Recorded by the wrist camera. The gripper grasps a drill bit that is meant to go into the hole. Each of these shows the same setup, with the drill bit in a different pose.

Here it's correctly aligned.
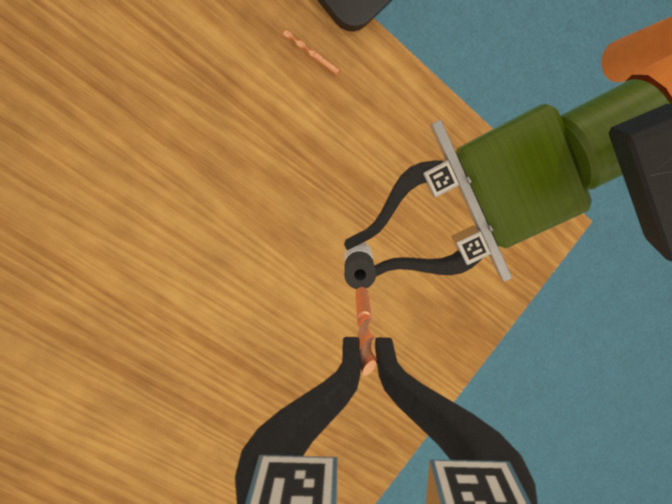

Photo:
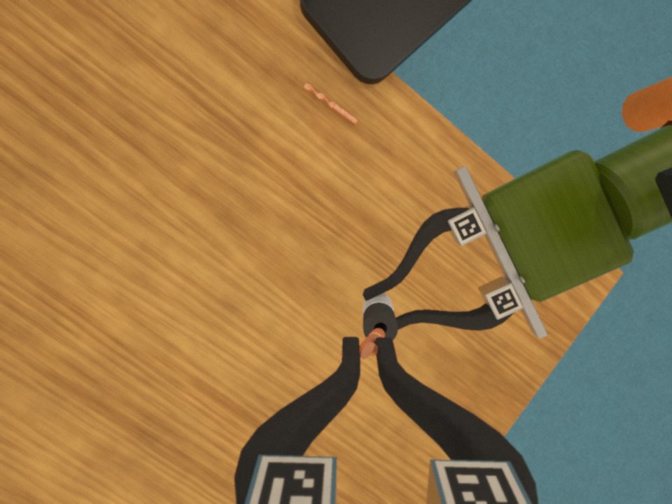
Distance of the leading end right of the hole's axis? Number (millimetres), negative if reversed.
-1

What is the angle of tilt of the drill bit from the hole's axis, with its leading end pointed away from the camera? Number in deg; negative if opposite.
+17

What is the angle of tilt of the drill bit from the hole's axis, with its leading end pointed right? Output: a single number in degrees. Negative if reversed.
+3

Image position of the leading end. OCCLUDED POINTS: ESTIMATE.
[378, 334]

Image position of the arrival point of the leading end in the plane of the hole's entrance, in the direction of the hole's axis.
[377, 328]

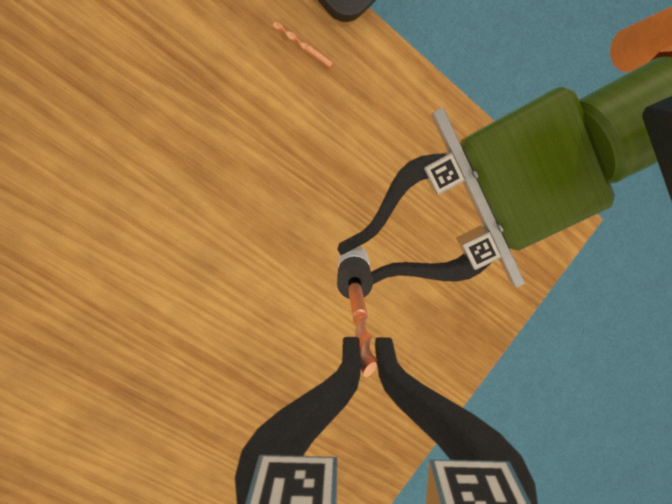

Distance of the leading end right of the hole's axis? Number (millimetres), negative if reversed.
0

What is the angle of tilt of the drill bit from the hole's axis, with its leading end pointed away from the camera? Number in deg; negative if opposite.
-3

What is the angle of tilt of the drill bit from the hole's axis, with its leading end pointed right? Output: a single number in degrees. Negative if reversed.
-3

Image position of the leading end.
[354, 288]

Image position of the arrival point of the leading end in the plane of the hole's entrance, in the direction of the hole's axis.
[354, 286]
